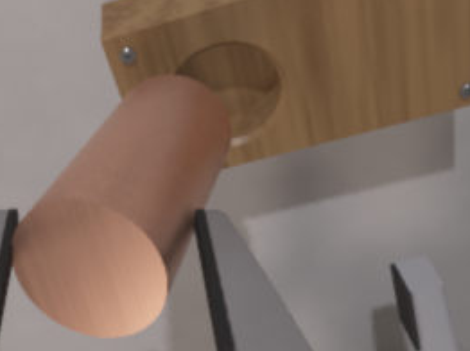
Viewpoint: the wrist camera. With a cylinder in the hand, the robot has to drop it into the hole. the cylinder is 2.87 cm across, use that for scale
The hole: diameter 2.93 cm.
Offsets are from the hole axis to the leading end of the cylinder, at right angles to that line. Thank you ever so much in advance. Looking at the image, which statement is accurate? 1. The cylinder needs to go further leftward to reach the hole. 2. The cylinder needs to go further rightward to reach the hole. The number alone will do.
2
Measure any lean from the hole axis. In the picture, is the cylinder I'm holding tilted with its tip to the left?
No
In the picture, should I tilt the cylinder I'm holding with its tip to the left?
Yes
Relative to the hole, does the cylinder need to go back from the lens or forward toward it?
Back from the lens, 5.8 mm.
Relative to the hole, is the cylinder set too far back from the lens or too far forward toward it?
Too far forward toward the lens, 5.8 mm.
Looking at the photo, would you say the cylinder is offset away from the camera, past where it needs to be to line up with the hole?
No
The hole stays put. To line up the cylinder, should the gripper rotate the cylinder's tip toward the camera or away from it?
Rotate the tip 12° toward the camera.
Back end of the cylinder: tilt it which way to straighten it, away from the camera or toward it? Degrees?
Away from the camera, 12°
